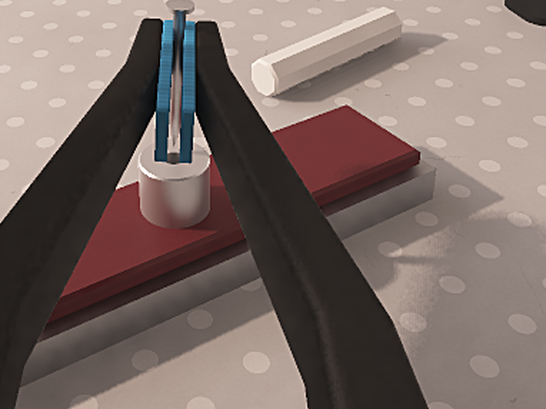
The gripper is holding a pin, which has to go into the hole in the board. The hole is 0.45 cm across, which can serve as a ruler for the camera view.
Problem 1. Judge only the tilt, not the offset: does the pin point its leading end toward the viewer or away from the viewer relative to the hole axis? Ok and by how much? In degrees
Away, 1°

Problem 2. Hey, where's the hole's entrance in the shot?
(173, 158)

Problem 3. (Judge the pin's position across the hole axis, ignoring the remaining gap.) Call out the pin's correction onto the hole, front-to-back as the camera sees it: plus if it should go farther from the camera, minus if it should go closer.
-2 mm

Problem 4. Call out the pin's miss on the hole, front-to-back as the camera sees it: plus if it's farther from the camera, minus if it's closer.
+2 mm

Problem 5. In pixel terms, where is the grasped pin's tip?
(173, 146)

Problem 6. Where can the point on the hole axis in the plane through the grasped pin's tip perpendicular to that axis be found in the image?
(173, 152)

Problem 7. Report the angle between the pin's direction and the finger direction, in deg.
90°

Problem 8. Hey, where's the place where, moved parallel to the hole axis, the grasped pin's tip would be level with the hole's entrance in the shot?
(173, 151)

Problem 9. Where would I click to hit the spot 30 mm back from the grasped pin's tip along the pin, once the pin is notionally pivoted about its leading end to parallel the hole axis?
(170, 22)

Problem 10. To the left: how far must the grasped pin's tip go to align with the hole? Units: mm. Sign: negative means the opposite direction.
0

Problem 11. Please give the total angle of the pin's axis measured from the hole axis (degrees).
4°
